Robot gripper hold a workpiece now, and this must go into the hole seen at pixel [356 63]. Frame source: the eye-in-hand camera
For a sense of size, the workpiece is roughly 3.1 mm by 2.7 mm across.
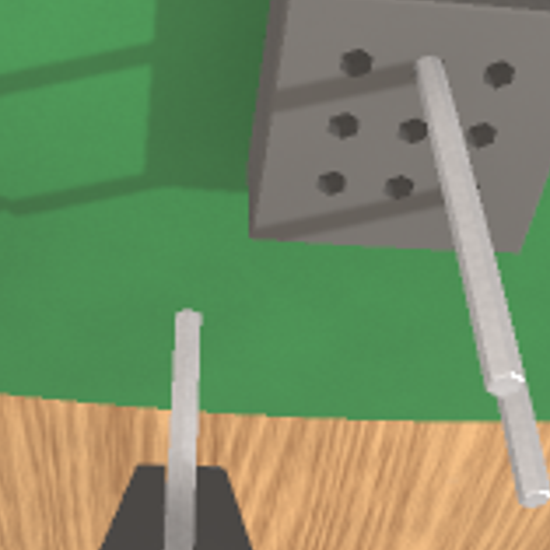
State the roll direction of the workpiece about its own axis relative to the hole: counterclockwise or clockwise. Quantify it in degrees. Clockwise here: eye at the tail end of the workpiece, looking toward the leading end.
Unclear from this view: probably between 10° clockwise and 24° counterclockwise. A closer look or another angle would help.
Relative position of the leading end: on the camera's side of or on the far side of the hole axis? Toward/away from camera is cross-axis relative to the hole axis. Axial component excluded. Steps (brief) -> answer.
Leading end at (188, 316), hole at (356, 63)
Gap along the axis ≈ 12.0 mm
Pushed straight in, it lands at (191, 241)
Its miss has a component of 171.4 px away from the camera
Scale that way ≈ 6.87 px/mm
Offset = 171.4 / 6.87 = 24.9 mm
=> far side
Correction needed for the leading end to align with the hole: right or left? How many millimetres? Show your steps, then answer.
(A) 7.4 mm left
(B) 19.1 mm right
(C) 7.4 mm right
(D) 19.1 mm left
Leading end at (188, 316), hole at (356, 63)
Gap along the axis ≈ 12.0 mm
Pushed straight in, it lands at (191, 241)
Its miss has a component of 171.7 px left
Scale that way ≈ 8.99 px/mm
Offset = 171.7 / 8.99 = 19.1 mm
=> B
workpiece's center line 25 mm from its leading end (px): (180, 508)
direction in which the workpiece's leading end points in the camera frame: [0.01, -0.53, 0.85]
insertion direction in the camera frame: [0.01, -0.53, 0.85]
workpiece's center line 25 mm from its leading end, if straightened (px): (180, 508)
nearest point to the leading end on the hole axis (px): (368, 135)
